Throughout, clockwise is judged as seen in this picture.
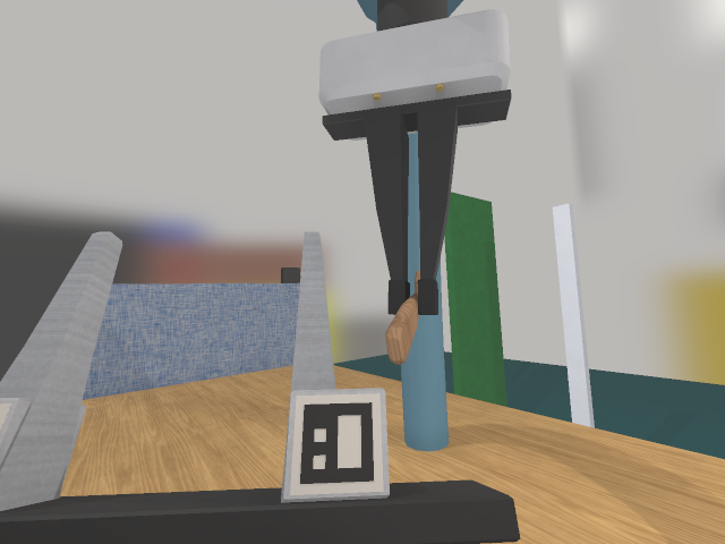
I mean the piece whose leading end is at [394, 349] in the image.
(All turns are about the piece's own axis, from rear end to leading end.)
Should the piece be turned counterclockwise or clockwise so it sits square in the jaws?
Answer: Clockwise
